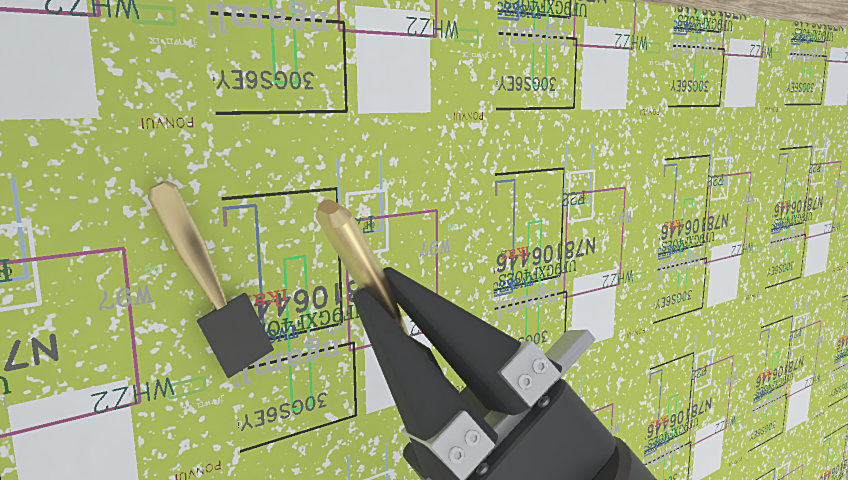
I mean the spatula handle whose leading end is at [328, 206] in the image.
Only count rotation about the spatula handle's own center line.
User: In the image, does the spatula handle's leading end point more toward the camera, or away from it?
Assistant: toward

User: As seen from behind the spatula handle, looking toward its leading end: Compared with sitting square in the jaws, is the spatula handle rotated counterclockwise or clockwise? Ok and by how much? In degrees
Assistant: clockwise, 5°

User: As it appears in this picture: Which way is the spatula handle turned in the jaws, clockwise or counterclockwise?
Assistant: counterclockwise

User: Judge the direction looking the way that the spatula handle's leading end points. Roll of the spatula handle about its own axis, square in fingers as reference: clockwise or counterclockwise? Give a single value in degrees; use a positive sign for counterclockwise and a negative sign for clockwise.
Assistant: -5
